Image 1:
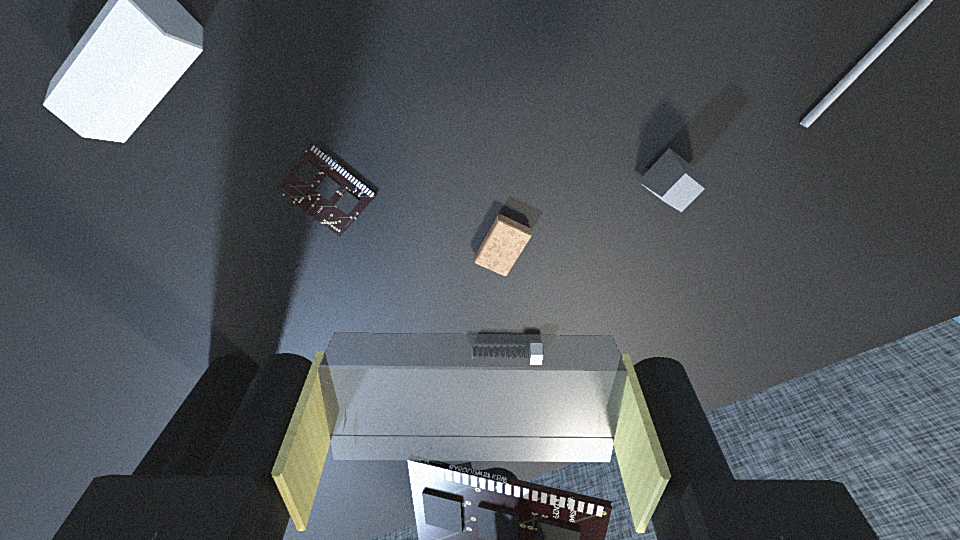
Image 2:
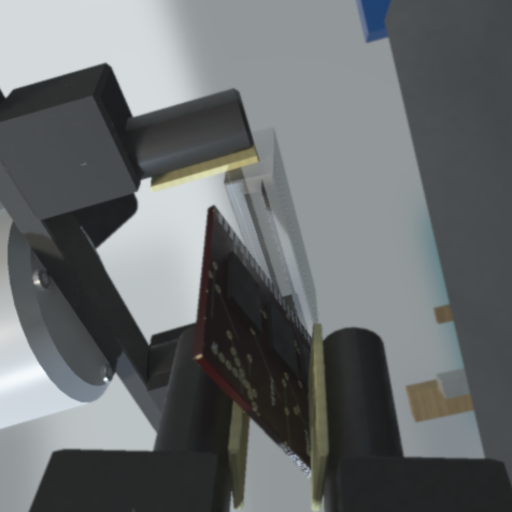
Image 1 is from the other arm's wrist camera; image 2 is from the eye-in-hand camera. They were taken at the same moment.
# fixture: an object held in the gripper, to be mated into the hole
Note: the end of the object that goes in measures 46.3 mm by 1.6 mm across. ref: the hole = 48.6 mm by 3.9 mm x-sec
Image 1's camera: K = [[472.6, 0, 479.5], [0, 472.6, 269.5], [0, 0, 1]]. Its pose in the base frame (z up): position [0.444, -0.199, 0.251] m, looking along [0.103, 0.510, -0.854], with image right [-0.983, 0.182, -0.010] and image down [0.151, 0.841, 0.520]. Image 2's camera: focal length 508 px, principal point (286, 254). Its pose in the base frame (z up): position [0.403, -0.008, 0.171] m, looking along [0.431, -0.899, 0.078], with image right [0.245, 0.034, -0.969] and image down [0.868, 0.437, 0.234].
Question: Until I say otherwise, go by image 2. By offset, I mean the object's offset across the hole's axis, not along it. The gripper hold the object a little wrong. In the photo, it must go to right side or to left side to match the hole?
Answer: Right side

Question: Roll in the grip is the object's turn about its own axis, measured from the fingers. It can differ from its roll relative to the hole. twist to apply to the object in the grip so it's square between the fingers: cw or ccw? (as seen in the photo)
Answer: cw

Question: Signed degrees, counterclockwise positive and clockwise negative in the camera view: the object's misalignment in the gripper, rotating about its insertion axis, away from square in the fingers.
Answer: 30°

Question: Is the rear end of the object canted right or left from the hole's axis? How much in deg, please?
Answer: 3 deg right

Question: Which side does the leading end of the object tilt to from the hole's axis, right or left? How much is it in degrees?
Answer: 3 deg left

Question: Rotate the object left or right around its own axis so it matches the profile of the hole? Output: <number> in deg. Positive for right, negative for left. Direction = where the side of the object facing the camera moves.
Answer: 15

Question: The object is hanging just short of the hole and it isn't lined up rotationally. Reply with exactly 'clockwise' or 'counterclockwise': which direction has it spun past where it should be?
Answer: counterclockwise

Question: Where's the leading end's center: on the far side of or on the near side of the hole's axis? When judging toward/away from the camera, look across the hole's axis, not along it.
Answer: near side

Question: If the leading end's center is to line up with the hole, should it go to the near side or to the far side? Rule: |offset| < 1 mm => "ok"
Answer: far side

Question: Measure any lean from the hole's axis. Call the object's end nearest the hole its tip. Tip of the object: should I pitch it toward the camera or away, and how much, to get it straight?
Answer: Toward, 2°

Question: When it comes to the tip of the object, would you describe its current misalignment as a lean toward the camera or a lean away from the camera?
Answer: Away
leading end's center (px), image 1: (505, 479)
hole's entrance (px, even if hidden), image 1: (472, 441)
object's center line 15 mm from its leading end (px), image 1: (504, 518)
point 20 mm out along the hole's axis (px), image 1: (471, 503)
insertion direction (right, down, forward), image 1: [0.02, -0.89, -0.46]
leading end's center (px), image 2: (269, 284)
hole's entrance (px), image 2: (278, 275)
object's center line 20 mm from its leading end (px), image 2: (274, 351)
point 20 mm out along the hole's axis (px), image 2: (278, 336)
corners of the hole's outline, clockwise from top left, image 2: (243, 194), (261, 191), (305, 340), (291, 342)
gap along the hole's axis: 11 mm
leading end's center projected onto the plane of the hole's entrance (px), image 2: (269, 252)
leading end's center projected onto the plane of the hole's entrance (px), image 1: (507, 442)
